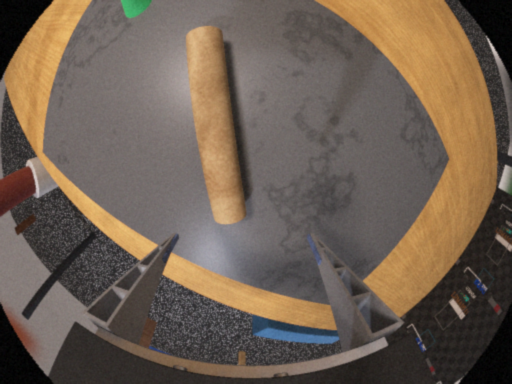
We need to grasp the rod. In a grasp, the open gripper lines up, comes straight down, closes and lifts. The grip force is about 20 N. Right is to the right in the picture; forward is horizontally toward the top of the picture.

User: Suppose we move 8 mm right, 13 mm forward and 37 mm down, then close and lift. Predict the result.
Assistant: It slips out of the fingers as they lift.
